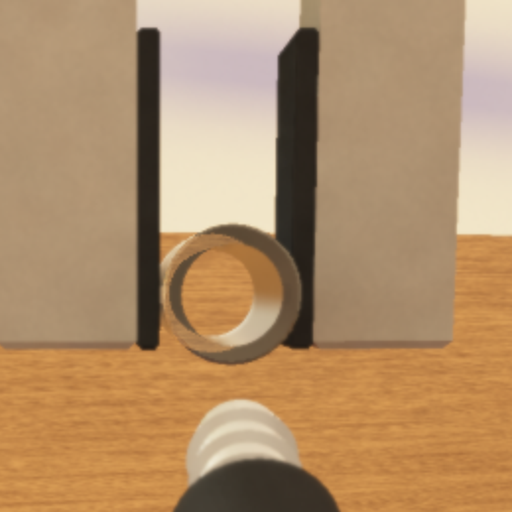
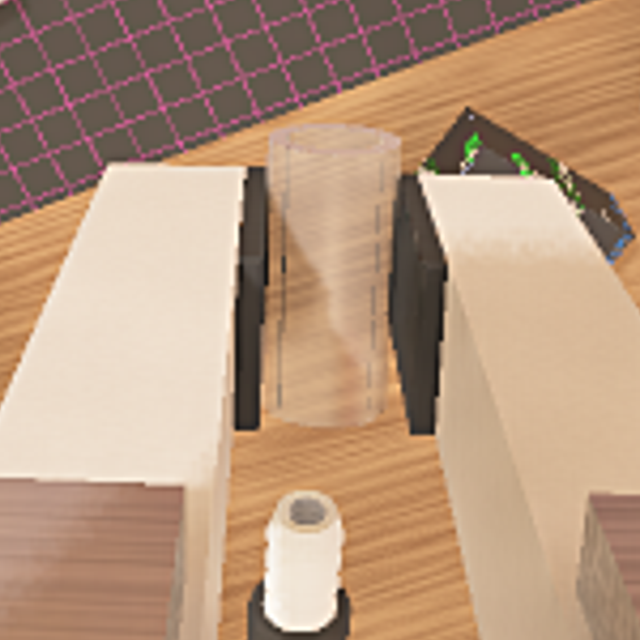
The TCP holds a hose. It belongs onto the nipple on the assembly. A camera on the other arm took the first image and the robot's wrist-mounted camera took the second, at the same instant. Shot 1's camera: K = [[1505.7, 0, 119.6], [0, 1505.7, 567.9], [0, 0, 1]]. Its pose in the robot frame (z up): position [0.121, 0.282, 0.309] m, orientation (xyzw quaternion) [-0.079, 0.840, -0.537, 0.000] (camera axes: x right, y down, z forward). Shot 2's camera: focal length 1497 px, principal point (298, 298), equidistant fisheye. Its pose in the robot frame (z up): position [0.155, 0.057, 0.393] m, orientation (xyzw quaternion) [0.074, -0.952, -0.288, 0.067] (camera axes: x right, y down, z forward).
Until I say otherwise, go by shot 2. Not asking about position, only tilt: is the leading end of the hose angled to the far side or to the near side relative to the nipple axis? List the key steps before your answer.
Leading end at (323, 403)
20 mm back along its center line: (332, 213)
If it were straight, that would be at (335, 243)
The difference has a component of 39.3 px to the far side
At about 6.12 px/mm, that's 39.3 / 6.12 = 6.4 mm
Its rear end leans asin(6.4 / 20) = 19° that way, so its leading end points to the near side
Answer: Near side

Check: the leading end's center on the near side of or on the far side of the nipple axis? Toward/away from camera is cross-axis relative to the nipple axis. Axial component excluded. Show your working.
Shot 2: leading end at (323, 403), nipple at (306, 511)
Shot 1: leading end at (232, 295), nipple at (238, 439)
Let g be the gap along the axis, d the offset away from shot 2's camera, and s the offset to the right in shot 2
s ≈ 0.9 mm
In shot 2 it looks 11.0 mm out along the axis: 0.69 g + 0.72 d = 11.0
In shot 1 it looks 13.0 mm out along the axis: 0.42 g - 0.9 d - 0.12 s = 13.0
Solving: g = 20.9 mm, d = -4.8 mm
Answer: Near side

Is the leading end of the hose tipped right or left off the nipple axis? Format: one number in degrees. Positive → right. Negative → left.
+2

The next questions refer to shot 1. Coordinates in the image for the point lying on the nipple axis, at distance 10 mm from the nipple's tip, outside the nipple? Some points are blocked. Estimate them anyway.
(230, 391)

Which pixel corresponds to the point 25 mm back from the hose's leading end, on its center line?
(212, 293)

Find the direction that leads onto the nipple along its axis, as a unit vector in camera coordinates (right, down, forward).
[0.00, 0.49, -0.87]

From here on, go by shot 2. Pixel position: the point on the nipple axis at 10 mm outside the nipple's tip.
(311, 447)

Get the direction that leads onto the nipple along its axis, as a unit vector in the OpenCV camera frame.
[-0.05, 0.79, 0.62]

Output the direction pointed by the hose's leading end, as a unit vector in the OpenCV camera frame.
[-0.04, 0.94, 0.33]

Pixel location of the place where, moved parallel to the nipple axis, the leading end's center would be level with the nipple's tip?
(312, 543)

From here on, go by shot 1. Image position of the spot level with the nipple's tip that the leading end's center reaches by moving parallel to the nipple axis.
(249, 383)
